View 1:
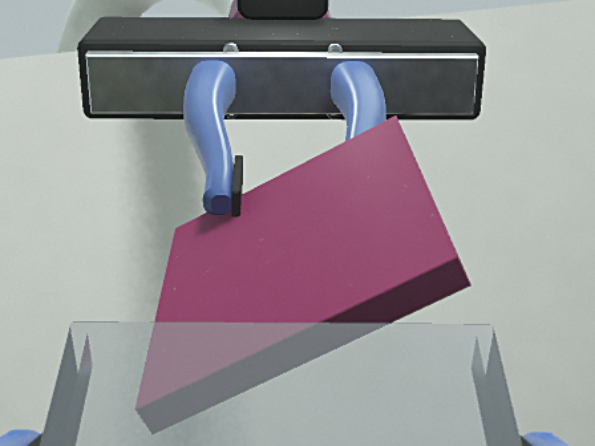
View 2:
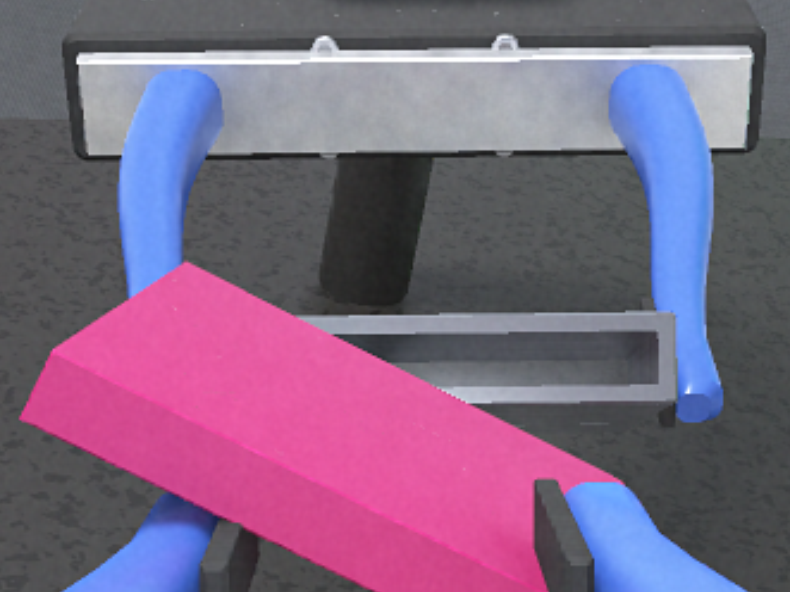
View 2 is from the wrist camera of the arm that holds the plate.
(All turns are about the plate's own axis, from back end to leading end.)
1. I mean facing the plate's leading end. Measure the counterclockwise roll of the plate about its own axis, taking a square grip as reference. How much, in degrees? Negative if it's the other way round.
28
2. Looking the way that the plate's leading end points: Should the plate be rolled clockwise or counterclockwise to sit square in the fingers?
Counterclockwise
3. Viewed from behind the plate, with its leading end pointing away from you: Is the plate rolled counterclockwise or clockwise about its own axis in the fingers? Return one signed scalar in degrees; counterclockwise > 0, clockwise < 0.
-28
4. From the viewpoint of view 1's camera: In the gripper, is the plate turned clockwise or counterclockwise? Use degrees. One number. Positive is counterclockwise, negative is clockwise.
28
